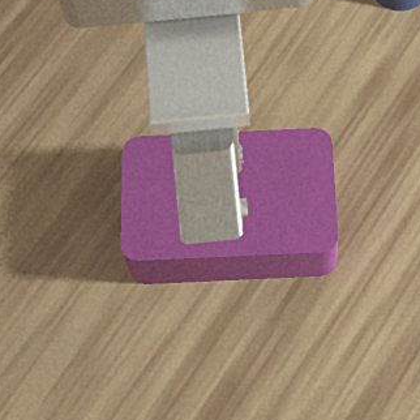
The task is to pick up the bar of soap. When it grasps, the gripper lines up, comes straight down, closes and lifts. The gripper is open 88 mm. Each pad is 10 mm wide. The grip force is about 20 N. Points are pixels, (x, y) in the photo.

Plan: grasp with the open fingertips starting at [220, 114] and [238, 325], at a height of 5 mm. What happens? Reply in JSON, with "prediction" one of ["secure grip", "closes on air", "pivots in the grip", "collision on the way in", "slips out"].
{"prediction": "secure grip"}
